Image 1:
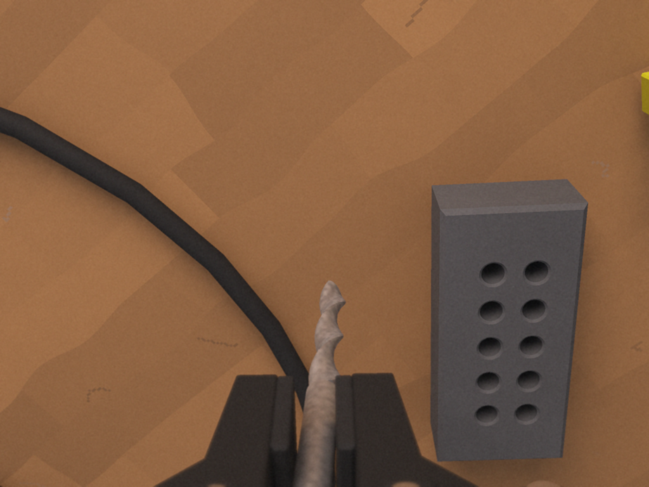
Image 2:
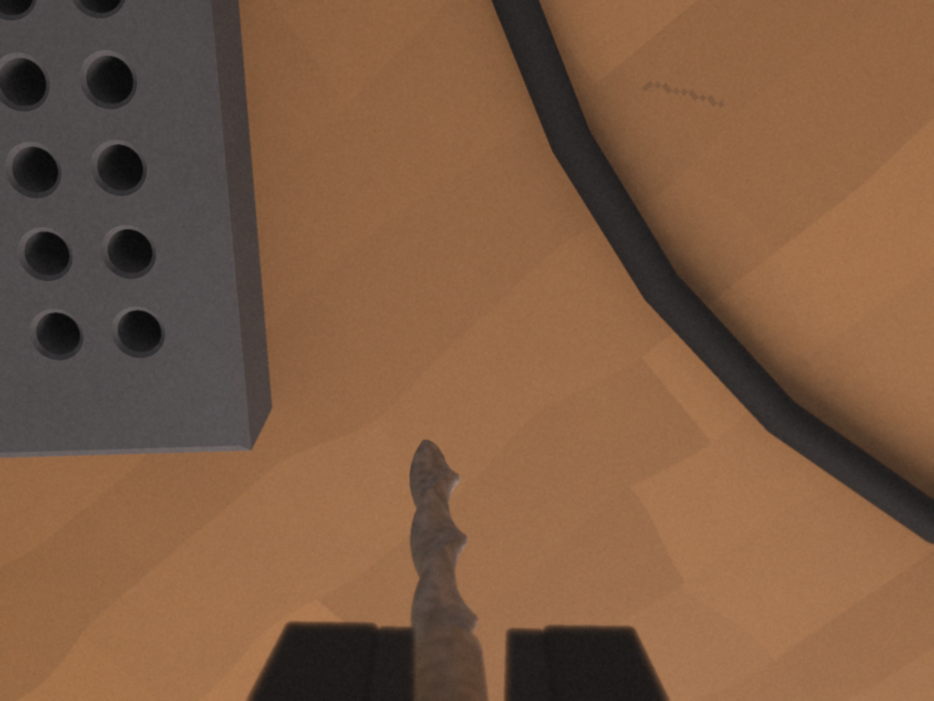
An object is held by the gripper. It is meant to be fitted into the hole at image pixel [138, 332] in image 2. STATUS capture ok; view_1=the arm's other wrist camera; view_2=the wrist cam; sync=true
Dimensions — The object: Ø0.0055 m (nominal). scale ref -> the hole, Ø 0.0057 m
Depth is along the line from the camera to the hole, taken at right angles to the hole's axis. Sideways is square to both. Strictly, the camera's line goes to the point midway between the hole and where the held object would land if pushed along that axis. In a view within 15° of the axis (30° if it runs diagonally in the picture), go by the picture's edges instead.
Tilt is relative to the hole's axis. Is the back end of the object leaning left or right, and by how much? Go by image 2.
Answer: Right, 3°

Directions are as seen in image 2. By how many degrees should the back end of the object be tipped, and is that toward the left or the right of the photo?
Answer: 3°, toward the left.

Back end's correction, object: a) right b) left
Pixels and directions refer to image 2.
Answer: b

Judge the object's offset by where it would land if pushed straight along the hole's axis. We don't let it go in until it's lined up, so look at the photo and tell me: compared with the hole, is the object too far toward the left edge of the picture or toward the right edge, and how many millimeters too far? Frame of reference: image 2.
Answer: Toward the right edge, 38.2 mm

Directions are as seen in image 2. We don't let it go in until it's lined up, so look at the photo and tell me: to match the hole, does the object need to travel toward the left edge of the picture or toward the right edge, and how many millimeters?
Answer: Toward the left edge, 38.2 mm
